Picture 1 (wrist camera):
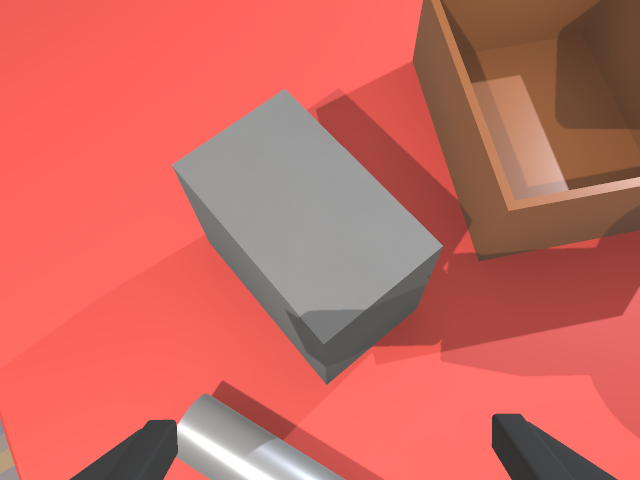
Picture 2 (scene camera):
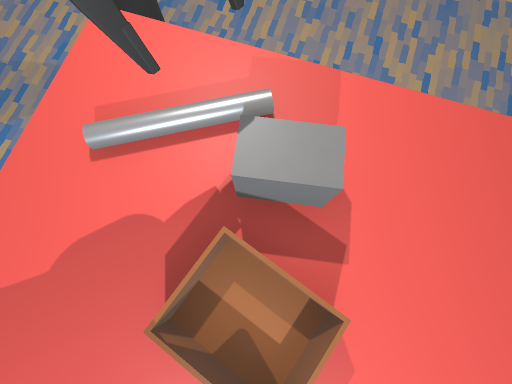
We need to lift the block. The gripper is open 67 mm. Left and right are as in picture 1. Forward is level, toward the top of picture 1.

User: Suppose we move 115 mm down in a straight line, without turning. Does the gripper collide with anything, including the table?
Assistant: Yes.
